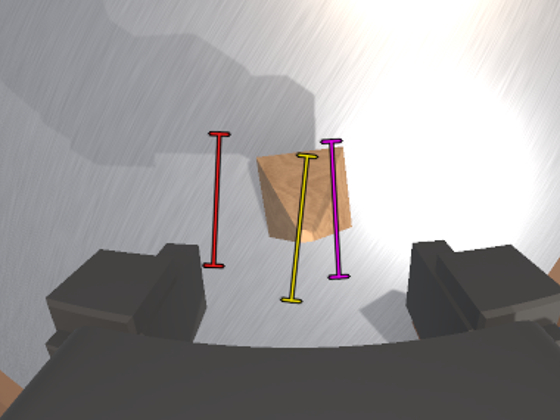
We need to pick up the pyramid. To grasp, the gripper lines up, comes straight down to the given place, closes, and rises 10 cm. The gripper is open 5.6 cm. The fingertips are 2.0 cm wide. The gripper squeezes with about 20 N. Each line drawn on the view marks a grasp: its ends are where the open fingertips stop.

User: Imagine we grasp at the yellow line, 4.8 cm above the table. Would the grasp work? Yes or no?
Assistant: No
